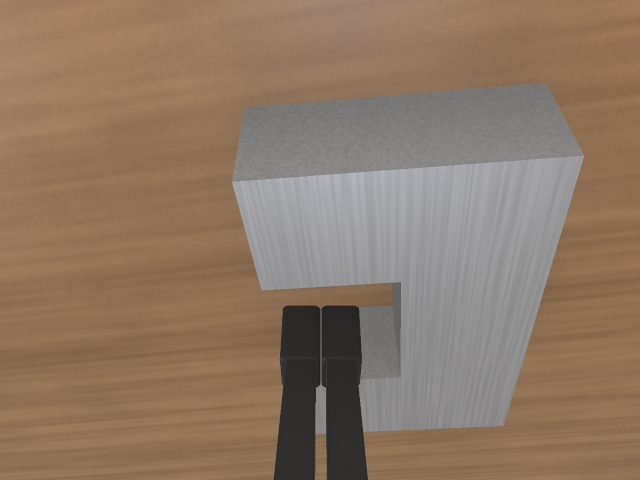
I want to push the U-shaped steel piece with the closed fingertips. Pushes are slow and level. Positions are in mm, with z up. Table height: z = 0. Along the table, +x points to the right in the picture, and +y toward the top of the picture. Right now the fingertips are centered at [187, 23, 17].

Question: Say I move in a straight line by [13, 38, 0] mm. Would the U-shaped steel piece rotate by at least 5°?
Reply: Yes
